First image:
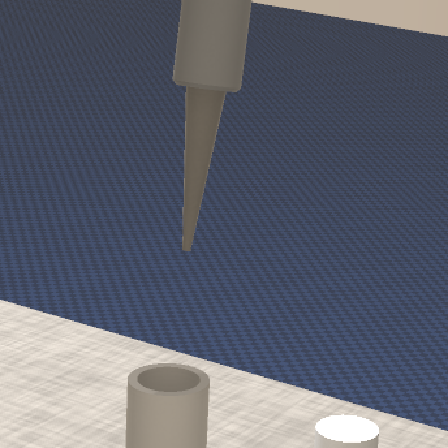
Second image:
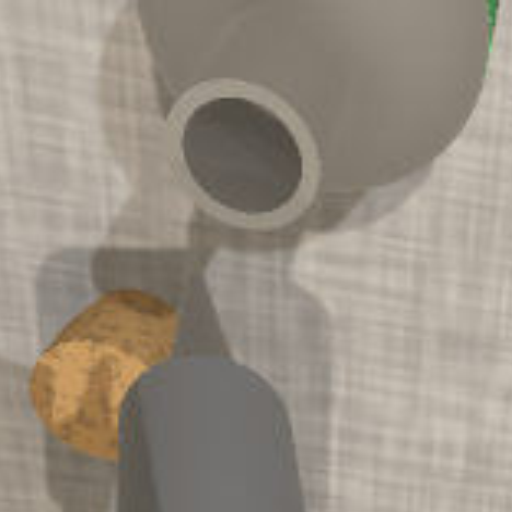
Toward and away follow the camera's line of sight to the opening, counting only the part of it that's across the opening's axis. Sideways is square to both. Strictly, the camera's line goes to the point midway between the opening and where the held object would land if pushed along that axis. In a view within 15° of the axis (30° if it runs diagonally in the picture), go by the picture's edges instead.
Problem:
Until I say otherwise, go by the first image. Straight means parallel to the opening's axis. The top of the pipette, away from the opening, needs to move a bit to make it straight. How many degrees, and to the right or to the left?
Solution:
5° to the left
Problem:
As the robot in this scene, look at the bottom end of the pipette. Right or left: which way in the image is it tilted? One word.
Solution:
left
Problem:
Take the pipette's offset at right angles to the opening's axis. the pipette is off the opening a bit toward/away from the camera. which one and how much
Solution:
toward, 1.6 mm
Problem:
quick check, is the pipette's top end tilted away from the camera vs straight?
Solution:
yes
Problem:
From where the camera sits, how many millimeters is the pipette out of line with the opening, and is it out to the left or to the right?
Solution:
2.9 mm, to the right
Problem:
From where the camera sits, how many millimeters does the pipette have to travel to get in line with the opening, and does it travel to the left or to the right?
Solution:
2.9 mm, to the left
